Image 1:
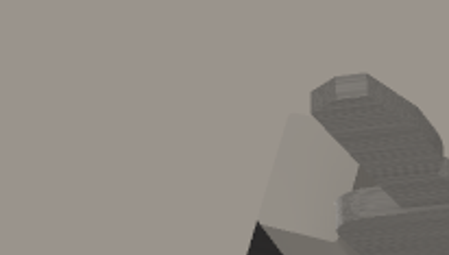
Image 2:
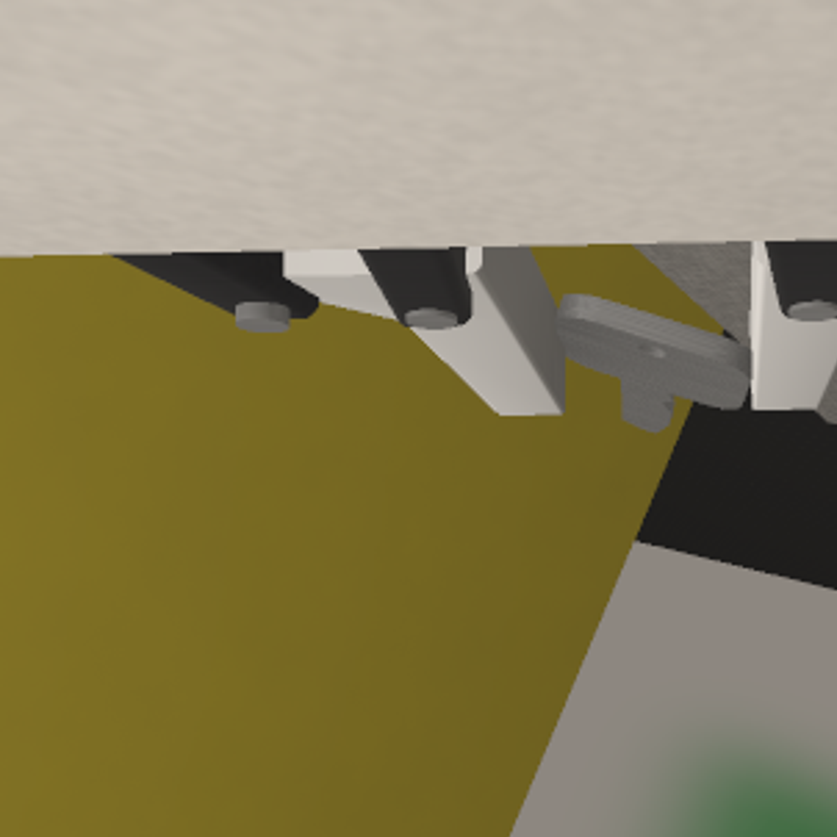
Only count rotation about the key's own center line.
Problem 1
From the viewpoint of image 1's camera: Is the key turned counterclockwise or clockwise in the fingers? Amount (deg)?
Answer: Counterclockwise, 18 degrees
